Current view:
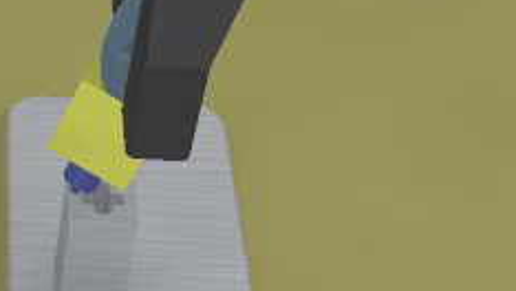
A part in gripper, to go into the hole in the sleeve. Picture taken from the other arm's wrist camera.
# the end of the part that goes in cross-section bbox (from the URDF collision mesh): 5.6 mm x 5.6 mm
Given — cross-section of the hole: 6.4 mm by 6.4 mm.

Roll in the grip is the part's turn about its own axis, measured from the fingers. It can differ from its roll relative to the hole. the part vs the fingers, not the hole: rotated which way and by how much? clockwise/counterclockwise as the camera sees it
clockwise, 24°
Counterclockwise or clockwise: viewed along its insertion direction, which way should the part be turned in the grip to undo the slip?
It should be turned counterclockwise in the grip.
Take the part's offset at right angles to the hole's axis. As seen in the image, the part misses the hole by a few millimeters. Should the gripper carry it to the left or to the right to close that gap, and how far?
To the right, 4.0 mm
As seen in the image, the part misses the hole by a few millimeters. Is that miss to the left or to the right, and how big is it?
To the left, 4.0 mm
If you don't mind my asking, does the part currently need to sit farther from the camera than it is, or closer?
closer
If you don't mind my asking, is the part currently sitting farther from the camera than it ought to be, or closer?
farther
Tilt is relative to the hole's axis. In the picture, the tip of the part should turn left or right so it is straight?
right
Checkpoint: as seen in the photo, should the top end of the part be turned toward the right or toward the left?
left
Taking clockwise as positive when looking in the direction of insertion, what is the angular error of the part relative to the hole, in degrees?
24°
